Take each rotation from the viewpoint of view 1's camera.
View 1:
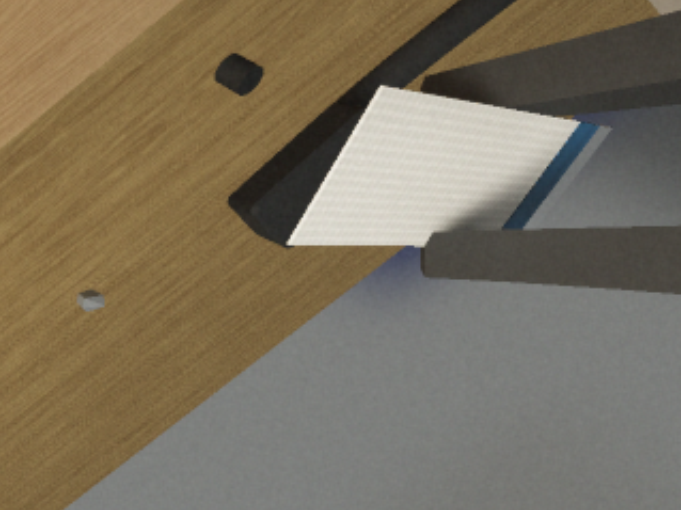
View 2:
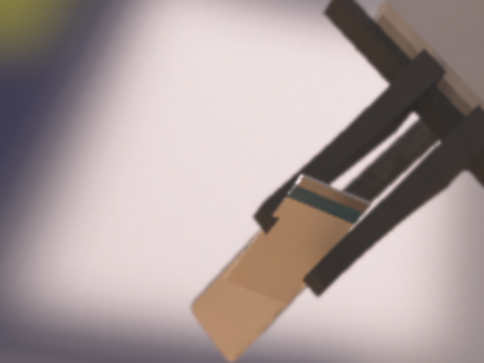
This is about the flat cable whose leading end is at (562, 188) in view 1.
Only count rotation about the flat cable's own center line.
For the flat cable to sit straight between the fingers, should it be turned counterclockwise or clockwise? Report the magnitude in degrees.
Counterclockwise, 31°
